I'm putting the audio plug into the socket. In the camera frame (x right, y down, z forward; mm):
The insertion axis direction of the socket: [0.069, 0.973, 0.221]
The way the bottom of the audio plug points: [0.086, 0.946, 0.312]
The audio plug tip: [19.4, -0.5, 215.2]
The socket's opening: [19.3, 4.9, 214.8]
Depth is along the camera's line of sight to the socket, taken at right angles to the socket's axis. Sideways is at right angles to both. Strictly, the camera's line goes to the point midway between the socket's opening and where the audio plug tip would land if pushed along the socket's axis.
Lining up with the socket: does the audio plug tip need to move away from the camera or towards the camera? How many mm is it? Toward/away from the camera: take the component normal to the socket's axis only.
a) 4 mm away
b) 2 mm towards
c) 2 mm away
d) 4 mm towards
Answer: b
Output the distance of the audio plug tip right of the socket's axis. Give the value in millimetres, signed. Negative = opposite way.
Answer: 0
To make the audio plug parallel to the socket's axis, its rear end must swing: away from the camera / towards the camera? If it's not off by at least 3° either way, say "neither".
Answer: away
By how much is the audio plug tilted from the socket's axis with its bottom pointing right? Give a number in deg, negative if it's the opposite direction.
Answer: +1
